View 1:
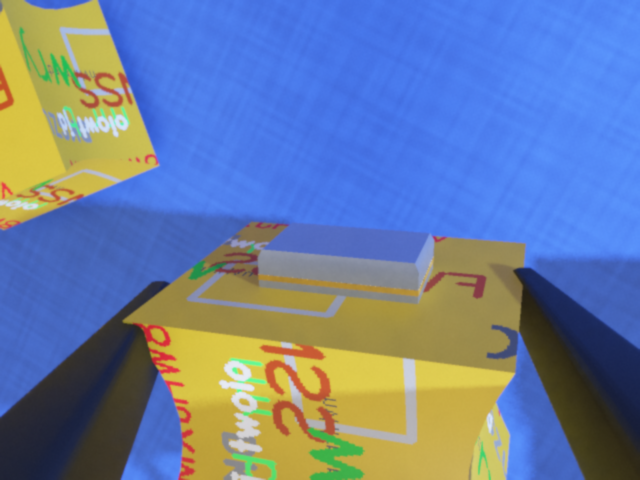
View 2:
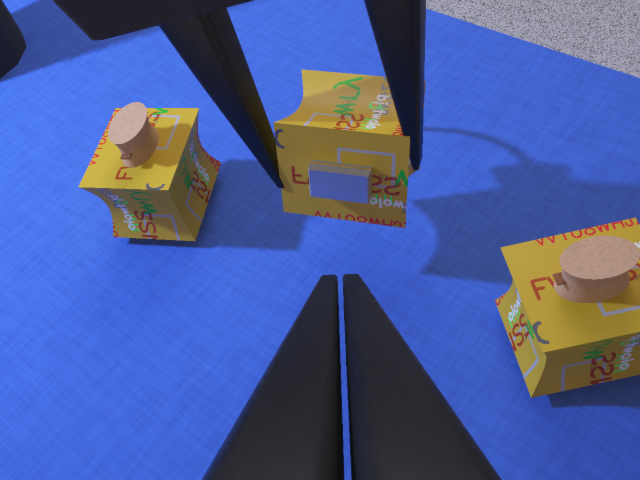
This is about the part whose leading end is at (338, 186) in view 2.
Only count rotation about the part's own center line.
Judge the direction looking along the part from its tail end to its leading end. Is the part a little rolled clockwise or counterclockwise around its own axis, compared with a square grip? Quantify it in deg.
17° counterclockwise

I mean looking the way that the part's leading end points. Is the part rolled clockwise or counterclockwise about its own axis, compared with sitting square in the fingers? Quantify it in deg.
17° counterclockwise

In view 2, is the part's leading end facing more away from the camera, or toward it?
Toward
